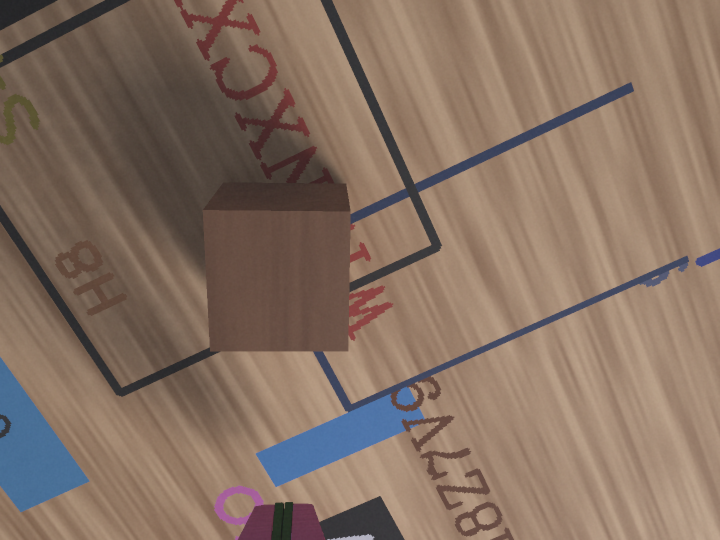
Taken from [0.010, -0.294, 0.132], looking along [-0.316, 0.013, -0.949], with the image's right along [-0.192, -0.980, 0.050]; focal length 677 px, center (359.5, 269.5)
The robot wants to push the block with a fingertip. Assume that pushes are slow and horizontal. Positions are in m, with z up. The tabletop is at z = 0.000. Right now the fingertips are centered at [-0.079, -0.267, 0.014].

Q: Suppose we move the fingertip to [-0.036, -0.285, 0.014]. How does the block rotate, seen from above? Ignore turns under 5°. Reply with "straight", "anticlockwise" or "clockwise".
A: anticlockwise
